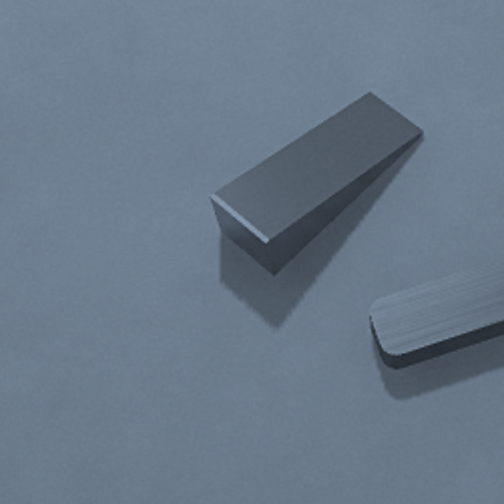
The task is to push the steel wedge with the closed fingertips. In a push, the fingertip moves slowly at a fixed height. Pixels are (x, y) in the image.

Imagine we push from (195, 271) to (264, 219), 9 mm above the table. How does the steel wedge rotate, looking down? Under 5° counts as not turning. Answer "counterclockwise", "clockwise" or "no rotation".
no rotation
